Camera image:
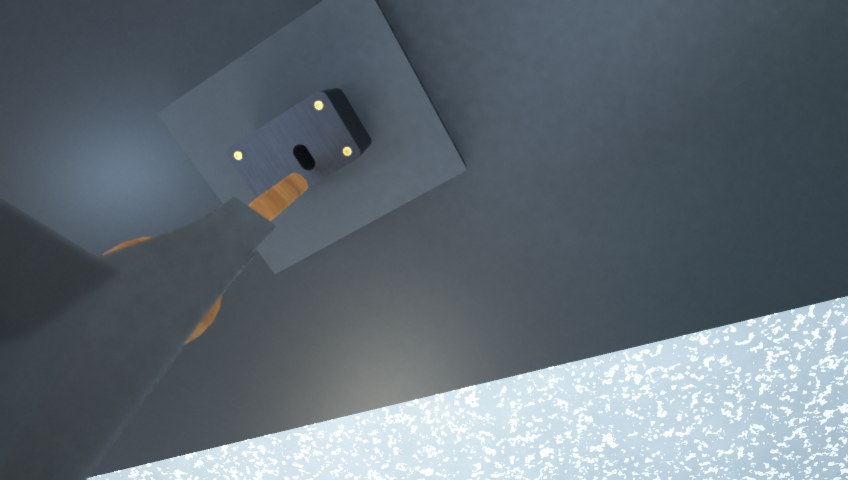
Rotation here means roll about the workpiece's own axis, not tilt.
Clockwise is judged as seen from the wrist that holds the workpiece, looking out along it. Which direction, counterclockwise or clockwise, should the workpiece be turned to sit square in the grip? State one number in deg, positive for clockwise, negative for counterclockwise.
-11
